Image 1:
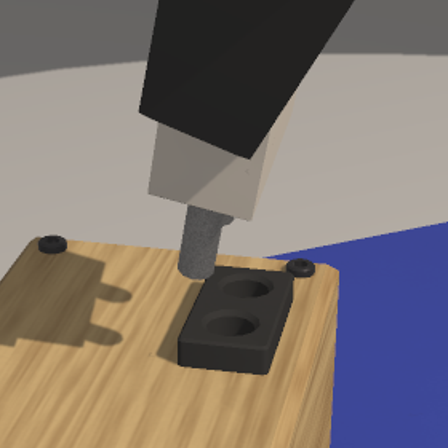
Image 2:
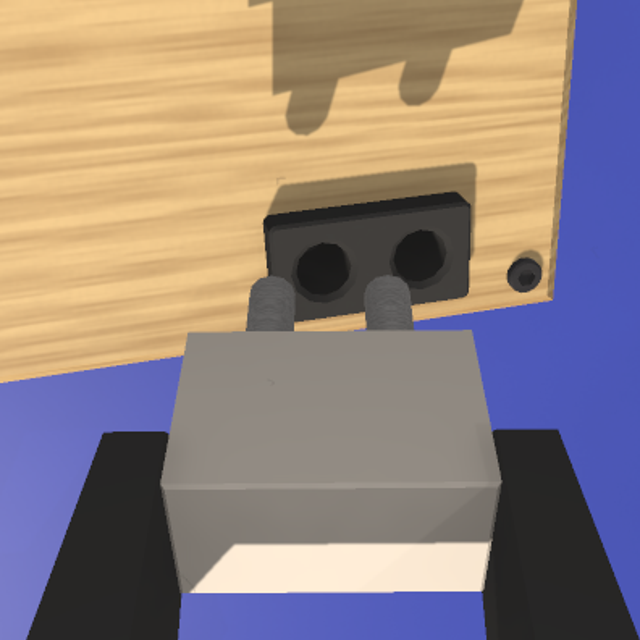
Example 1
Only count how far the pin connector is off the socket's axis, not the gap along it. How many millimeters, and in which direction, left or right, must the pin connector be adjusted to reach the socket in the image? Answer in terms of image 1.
5 mm, right
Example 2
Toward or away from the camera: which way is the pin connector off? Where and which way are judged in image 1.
Toward the camera
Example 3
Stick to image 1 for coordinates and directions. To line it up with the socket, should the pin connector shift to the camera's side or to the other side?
the other side
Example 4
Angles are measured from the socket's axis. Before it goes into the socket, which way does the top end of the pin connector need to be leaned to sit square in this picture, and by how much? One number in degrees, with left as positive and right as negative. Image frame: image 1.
8°
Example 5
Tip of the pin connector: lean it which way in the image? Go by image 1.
Right
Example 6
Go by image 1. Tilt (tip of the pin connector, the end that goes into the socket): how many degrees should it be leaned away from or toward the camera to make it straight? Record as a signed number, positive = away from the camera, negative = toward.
-15°
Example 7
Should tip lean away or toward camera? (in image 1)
toward
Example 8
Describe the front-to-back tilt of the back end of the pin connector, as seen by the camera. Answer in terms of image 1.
Leaning toward the camera
